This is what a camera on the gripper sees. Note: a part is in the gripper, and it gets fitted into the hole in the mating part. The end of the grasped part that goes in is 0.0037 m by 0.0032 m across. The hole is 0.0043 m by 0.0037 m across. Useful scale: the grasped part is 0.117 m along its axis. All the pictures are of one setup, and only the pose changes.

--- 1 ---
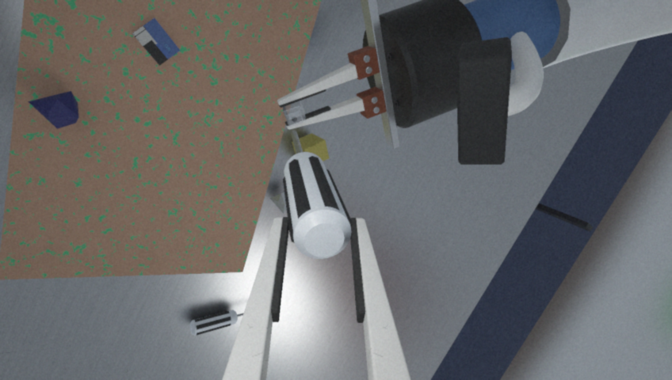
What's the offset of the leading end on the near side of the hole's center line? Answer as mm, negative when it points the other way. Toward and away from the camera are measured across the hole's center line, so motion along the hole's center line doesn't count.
1.3
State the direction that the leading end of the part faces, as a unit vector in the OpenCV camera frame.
[-0.17, -0.44, 0.88]

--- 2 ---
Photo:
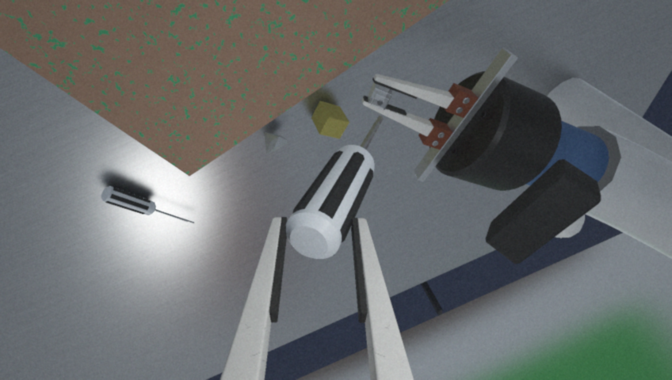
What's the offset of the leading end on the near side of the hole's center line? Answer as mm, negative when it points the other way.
2.9
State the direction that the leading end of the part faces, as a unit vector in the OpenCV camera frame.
[0.32, -0.51, 0.80]

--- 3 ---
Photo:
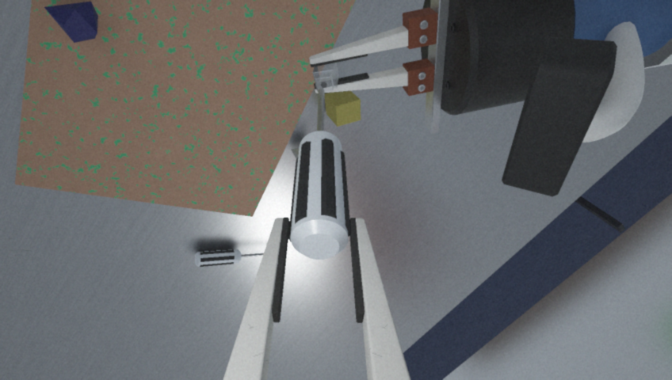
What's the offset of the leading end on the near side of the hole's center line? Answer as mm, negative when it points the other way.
-1.0
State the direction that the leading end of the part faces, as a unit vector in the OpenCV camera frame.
[-0.01, -0.65, 0.76]

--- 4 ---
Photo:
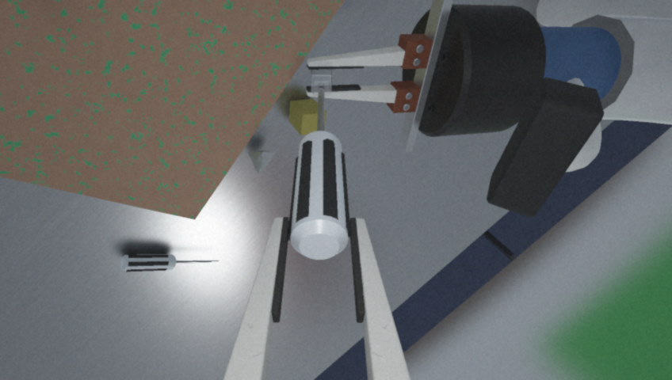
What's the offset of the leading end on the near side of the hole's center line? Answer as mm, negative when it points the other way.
0.0
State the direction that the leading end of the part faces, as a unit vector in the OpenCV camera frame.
[-0.01, -0.65, 0.76]

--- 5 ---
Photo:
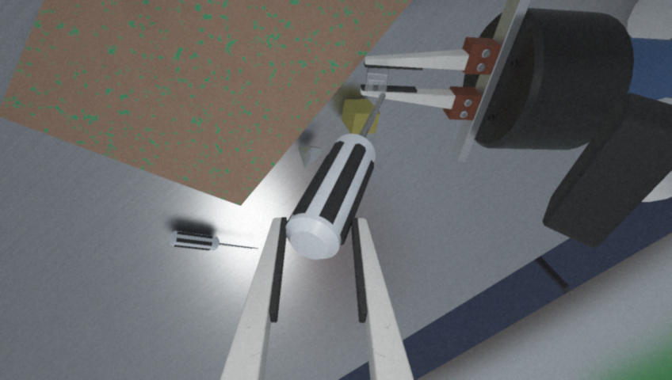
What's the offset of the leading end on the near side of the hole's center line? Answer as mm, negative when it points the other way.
-2.5
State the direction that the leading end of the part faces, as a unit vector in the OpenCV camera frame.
[0.32, -0.61, 0.72]

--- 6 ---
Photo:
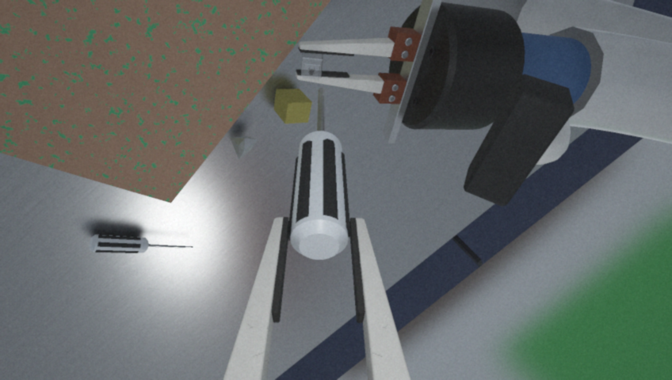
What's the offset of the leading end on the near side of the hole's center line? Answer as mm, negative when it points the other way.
-5.9
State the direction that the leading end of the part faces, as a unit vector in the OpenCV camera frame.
[-0.01, -0.65, 0.76]

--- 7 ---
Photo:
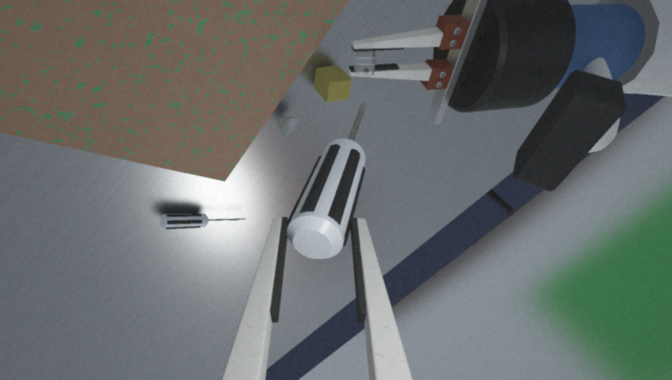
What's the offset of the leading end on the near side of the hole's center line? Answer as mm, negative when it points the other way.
-4.5
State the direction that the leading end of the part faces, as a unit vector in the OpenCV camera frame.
[0.22, -0.57, 0.79]

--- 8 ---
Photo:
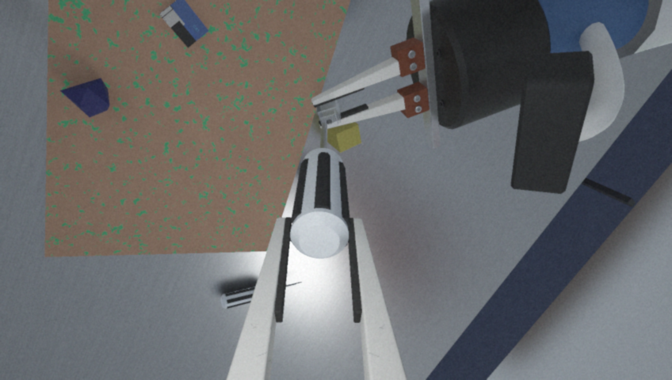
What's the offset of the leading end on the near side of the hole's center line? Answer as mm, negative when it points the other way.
1.7
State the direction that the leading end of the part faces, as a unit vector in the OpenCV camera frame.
[0.00, -0.48, 0.88]
